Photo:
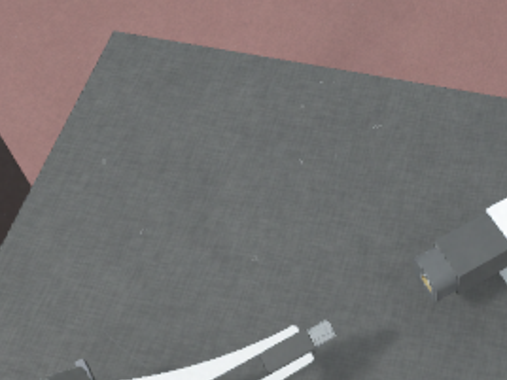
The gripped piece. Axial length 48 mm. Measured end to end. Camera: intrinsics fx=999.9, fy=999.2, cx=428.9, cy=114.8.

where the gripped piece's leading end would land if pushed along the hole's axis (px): (423, 277)
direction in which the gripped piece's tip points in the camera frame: [0.85, -0.42, 0.31]
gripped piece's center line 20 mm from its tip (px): (303, 343)

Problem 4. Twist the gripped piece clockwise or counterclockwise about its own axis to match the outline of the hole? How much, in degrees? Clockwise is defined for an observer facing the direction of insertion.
Can't tell exactly from this view: somewhere between 19° clockwise and 30° counterclockwise. A closer look or another angle would help.
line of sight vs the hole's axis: 77°

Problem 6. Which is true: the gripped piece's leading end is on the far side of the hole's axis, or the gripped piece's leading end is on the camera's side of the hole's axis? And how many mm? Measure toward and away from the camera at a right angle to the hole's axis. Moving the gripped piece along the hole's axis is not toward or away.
Hard to tell from this view: somewhere between 13.0 mm to the camera's side and 10.0 mm to the far side. I'd look again from closer, or from another side.

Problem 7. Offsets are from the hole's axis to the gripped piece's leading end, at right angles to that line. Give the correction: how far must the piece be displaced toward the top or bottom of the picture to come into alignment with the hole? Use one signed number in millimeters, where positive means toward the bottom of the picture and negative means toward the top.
+4.4 mm

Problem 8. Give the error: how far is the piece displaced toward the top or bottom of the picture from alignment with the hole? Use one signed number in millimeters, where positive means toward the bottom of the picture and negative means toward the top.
-4.4 mm

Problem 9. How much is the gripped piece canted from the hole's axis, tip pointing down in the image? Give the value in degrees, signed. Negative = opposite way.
0
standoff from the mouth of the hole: 69.3 mm

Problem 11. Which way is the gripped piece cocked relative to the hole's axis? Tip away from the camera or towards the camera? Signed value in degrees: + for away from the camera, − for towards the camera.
0
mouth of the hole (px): (426, 283)
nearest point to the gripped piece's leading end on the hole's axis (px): (334, 334)
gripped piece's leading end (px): (331, 328)
